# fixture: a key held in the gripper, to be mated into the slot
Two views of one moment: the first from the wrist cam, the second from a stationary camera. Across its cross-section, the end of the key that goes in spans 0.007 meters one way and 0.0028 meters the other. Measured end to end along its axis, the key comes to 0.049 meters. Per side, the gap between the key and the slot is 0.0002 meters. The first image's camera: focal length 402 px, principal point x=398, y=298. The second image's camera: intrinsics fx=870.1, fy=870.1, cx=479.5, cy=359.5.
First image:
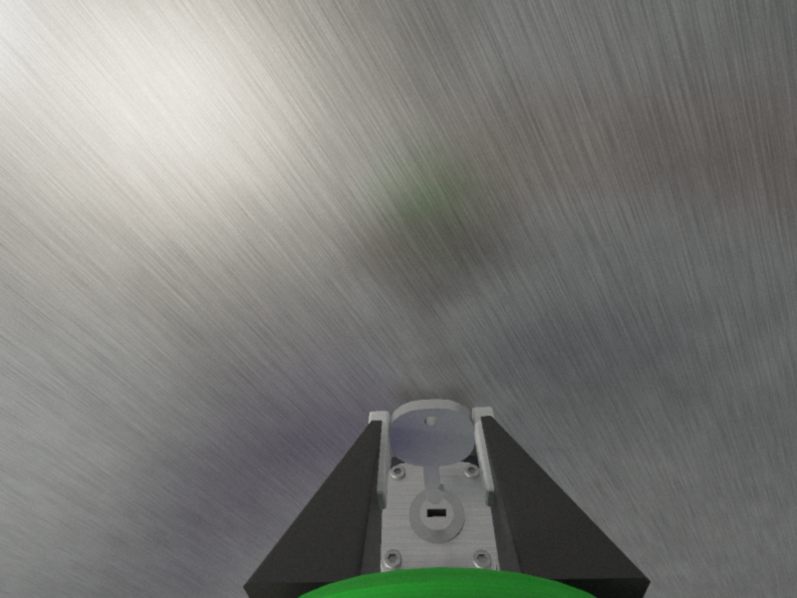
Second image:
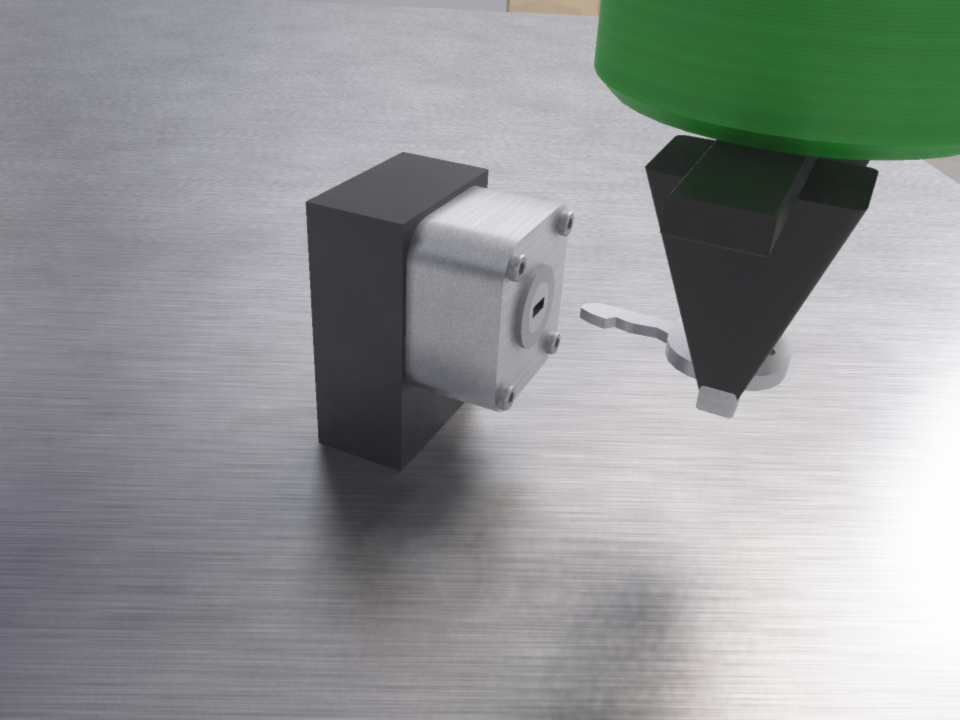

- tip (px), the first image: x=435, y=500
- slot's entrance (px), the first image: x=436, y=513
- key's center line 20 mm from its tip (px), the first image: x=433, y=465
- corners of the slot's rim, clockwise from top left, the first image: x=426, y=509, x=446, y=509, x=446, y=517, x=427, y=517
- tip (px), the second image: x=581, y=310
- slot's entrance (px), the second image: x=538, y=307
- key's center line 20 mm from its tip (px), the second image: x=662, y=331
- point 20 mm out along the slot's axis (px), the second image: x=615, y=327
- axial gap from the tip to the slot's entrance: 11.1 mm
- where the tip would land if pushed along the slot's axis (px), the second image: x=539, y=299
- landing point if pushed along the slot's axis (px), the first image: x=436, y=518
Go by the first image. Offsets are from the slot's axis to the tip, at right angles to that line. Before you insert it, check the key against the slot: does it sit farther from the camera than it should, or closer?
Closer
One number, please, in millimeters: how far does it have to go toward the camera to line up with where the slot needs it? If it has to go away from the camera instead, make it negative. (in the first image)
-2.1 mm
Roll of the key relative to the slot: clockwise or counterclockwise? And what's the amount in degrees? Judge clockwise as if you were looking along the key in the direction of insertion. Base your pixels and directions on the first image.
2° counterclockwise
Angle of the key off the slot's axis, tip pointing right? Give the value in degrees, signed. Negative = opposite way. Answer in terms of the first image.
-1
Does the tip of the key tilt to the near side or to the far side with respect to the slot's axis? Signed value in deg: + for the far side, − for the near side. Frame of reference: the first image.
0
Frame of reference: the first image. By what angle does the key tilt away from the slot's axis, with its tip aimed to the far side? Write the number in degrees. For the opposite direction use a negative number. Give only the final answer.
0
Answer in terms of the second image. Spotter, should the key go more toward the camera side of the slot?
No
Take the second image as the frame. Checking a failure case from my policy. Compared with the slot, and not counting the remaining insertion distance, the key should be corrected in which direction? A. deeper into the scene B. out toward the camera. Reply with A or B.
A
